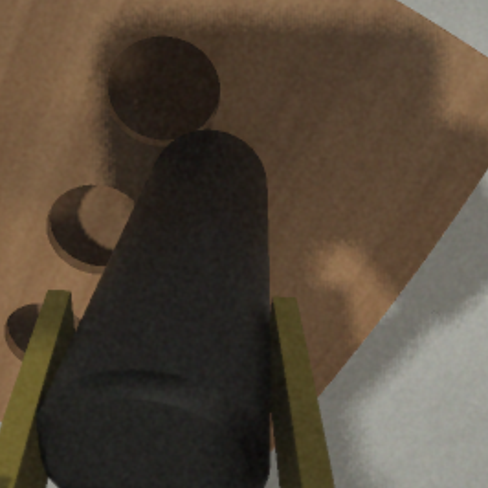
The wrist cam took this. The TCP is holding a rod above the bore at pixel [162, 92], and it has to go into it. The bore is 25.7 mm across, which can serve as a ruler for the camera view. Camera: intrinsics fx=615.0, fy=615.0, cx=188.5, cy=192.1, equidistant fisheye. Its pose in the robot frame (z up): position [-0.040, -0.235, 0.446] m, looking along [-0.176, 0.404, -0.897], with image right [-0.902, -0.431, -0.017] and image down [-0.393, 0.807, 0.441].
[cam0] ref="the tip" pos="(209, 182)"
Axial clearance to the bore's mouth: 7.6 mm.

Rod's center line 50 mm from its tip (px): (183, 303)
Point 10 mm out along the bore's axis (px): (159, 106)
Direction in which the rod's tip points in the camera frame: [0.11, -0.37, 0.92]
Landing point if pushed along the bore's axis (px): (209, 168)
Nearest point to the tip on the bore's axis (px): (160, 103)

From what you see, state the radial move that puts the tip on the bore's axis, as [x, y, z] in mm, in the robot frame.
[17.3, -11.9, 0.0]

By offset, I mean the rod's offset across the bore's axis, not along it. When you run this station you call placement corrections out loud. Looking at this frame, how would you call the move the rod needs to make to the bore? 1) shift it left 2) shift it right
1

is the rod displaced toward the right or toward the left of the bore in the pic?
toward the right

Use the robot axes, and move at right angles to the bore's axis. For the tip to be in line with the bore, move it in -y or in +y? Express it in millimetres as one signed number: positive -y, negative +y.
11.9

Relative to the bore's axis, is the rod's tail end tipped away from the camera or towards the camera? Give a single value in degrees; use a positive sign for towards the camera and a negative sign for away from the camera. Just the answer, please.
4

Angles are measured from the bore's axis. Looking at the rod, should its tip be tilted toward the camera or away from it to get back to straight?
toward

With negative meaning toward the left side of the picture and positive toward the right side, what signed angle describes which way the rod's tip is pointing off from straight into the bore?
+5°

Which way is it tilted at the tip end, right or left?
right

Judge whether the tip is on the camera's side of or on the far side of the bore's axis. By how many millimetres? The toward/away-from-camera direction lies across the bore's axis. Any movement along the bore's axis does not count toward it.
Far side, 17.6 mm

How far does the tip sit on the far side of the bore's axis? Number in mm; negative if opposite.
17.6

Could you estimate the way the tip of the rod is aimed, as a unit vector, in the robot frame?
[-0.11, 0.03, -0.99]

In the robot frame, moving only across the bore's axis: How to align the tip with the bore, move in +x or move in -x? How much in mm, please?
+x, 17.3 mm

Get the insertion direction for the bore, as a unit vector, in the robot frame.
[0.00, 0.00, -1.00]
